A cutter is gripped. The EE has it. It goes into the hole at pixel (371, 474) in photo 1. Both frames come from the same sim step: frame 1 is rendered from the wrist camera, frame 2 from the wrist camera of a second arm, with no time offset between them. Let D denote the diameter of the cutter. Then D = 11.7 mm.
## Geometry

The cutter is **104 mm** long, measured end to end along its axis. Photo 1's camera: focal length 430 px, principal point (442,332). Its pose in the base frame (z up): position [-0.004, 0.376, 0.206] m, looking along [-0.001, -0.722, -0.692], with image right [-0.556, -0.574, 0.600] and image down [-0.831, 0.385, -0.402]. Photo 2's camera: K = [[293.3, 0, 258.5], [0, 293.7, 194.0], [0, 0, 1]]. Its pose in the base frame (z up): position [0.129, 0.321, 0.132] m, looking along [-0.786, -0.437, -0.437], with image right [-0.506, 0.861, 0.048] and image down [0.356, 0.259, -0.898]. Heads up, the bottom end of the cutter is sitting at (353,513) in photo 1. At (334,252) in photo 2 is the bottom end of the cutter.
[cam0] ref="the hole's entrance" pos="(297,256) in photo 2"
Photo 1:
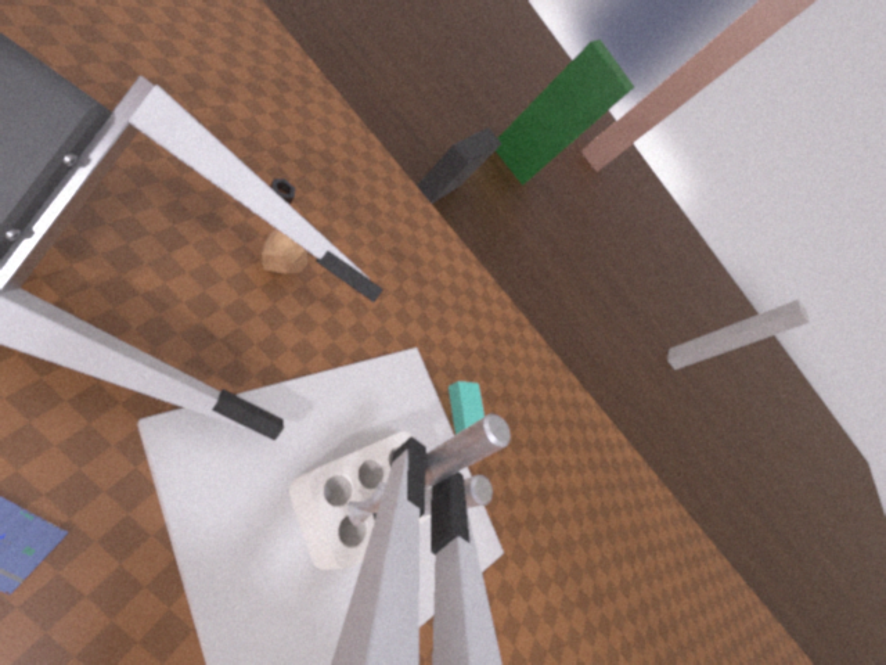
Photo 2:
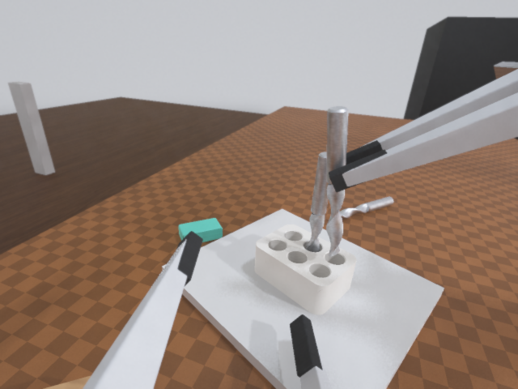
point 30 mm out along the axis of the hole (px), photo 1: (401,463)
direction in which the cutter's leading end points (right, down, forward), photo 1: [-0.60, 0.53, 0.61]
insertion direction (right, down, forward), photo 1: [-0.60, 0.40, 0.69]
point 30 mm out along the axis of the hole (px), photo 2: (301,223)
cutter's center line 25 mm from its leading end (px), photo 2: (334,224)
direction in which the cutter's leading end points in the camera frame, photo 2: [0.10, 0.88, 0.47]
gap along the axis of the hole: 11 mm
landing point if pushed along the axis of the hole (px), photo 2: (331,264)
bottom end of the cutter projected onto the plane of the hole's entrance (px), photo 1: (343,516)
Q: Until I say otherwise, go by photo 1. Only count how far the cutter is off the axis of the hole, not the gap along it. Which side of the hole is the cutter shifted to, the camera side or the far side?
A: The camera side, 21 mm.
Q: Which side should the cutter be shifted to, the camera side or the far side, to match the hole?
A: The far side, 21 mm.
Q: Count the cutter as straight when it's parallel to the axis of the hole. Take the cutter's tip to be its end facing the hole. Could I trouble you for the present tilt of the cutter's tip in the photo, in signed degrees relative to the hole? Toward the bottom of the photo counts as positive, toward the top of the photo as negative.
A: +8°
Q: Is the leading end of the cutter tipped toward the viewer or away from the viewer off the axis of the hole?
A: toward
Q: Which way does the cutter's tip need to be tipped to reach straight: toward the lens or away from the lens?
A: Away from the lens, by 3°.
